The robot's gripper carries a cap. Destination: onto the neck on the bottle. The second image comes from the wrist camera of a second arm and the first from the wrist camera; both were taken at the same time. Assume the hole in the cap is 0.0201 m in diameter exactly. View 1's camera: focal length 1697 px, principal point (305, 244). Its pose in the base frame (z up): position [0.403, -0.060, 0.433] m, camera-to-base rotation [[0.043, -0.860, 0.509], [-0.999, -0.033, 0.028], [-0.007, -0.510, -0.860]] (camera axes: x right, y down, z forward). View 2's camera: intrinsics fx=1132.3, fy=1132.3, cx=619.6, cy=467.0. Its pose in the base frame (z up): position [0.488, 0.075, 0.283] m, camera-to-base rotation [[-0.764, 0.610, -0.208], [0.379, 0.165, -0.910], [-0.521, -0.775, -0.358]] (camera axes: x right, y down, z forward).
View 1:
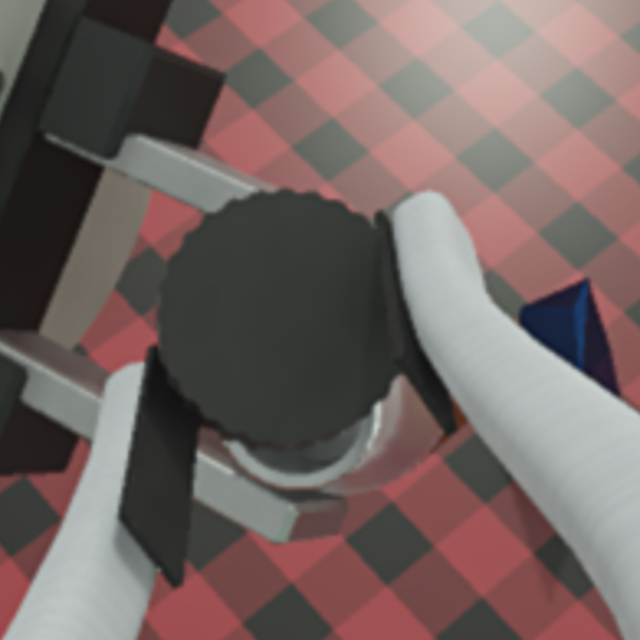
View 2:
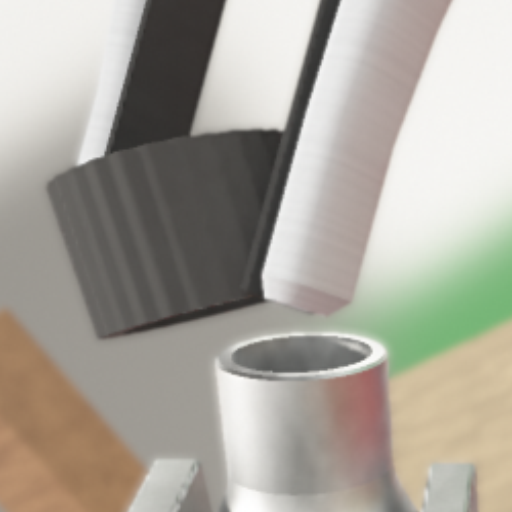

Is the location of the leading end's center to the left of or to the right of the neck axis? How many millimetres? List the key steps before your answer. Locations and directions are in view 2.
Leading end at (221, 309), neck at (302, 352)
Gap along the axis ≈ 5.7 mm
Pushed straight on, it lands at (226, 361)
Its miss has a component of 76.7 px left
Scale that way ≈ 9.59 px/mm
Offset = 76.7 / 9.59 = 8.0 mm
Final answer: Left, 8.0 mm
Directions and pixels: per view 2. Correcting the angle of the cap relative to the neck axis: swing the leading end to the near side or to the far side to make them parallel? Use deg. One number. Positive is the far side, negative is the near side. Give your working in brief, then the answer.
If it were straight, the cap would be seen about 77° from end-on
It's seen about 93° from end-on
Its rear end leans 93 - 77 = 16° to the far side, so its leading end points to the near side
Final answer: 16
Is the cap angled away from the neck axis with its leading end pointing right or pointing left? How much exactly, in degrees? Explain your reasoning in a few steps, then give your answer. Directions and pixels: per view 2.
Leading end at (221, 309)
10 mm back along its center line: (190, 215)
If it were straight, that would be at (210, 213)
The difference has a component of 21.1 px left
At about 10.29 px/mm, that's 21.1 / 10.29 = 2.1 mm
Its rear end leans asin(2.1 / 10) = 12° that way, so its leading end points right
Final answer: Right, 12°
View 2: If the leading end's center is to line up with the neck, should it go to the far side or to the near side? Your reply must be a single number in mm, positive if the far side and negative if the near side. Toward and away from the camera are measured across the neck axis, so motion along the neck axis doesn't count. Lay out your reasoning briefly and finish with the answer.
View 2: leading end at (221, 309), neck at (302, 352)
View 1: leading end at (276, 333), neck at (295, 405)
Let g be the gap along the axis, d the offset away from view 2's camera, and s the offset to the right in view 2
s ≈ -8.0 mm
In view 2 it looks 5.0 mm out along the axis: 0.96 g + 0.27 d + 0.01 s = 5.0
In view 1 it looks -1.2 mm out along the axis: 0.24 g - 0.83 d + 0.5 s = -1.2
Solving: g = 5.8 mm, d = -1.7 mm
Final answer: 1.7
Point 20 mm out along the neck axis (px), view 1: (249, 425)
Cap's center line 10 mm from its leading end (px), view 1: (282, 321)
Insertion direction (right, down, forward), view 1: [0.22, 0.00, 0.98]
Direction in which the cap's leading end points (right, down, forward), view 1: [-0.08, 0.17, 0.98]
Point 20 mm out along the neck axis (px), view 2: (287, 167)
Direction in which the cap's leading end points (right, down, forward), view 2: [0.25, 0.95, 0.17]
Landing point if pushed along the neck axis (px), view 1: (289, 330)
